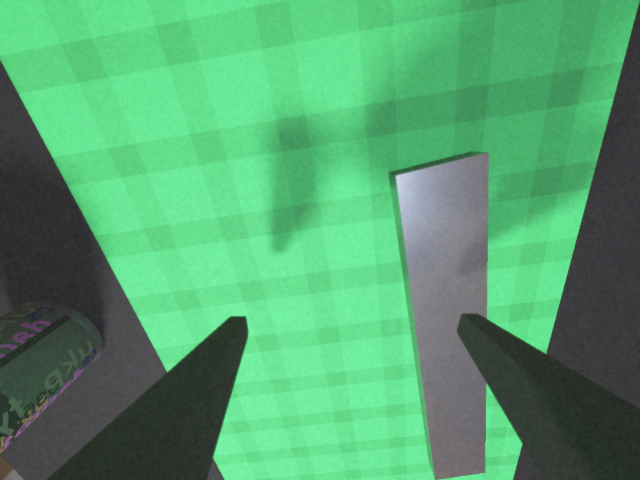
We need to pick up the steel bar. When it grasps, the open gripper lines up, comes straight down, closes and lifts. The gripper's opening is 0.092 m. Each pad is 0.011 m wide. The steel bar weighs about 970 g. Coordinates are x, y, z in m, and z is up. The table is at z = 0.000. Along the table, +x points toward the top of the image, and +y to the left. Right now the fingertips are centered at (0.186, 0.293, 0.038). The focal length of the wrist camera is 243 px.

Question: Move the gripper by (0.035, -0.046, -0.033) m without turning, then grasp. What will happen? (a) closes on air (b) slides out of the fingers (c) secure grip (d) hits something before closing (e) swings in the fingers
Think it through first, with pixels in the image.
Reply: Open fingertips: (348, 224) and (529, 223)
Their height above the table: 0.005 m
Way in: clear.
The fingers overlap it by 0.008 m from their tips.
Width at the pads: 0.043 m
Once gripped, the pads press on it about 15° from head-on.
Weight: about 970 g
Center of mass: (448, 359), 0.093 m horizontally from the middle of where it's gripped
That's more twist than the pads can resist.
Answer: e

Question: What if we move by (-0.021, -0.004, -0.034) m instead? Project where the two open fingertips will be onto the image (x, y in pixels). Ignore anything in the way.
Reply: (273, 313) and (427, 312)

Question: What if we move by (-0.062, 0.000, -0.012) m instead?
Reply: (265, 395) and (424, 393)
